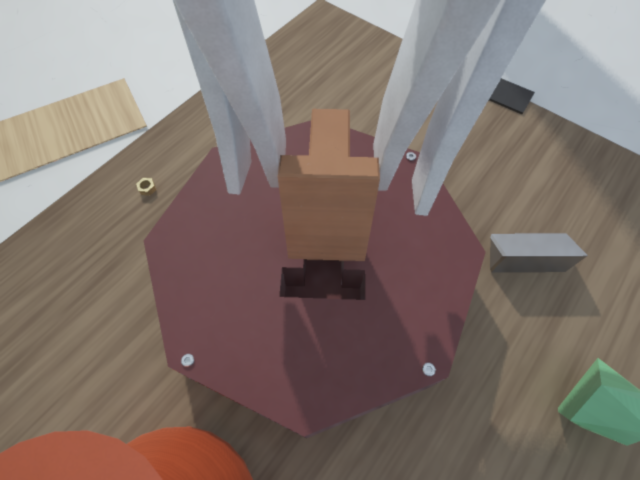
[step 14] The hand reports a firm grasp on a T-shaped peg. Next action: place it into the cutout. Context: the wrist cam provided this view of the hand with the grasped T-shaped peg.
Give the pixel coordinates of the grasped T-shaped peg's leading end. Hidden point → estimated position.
[327, 229]
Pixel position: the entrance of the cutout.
[323, 259]
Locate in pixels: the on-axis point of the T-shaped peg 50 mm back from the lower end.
[329, 156]
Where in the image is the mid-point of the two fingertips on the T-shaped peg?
[329, 164]
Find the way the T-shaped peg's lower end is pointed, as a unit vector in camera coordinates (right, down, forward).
[0.00, 0.54, 0.84]
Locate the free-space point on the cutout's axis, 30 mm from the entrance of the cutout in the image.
[324, 229]
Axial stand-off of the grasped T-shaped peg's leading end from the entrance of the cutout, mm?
7 mm
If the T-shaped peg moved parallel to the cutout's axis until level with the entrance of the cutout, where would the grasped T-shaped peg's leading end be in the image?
[327, 236]
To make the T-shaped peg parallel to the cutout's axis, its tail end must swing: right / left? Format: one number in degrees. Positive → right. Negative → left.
0
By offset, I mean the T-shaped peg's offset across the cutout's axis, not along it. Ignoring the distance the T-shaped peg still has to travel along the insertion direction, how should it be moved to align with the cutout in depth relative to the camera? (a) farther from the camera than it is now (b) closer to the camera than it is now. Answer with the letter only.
b
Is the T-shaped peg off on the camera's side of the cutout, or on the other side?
the other side
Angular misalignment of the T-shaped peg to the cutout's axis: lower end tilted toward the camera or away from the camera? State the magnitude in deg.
Toward, 5 degrees
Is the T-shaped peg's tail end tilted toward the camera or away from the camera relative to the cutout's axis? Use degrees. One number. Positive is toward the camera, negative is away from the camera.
-5
